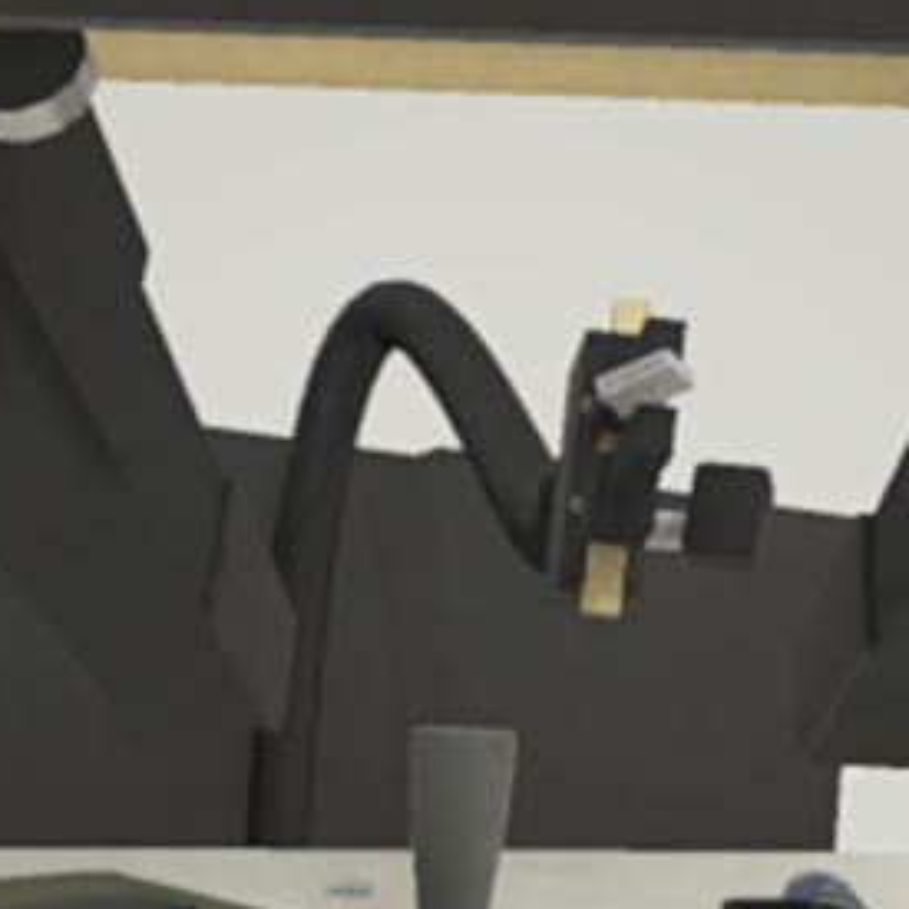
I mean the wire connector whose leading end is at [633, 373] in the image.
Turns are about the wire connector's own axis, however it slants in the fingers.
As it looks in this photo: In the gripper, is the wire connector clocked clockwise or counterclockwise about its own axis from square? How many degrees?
counterclockwise, 20°
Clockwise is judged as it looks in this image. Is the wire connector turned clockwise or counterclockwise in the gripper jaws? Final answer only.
counterclockwise
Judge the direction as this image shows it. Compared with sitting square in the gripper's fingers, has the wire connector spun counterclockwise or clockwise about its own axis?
counterclockwise
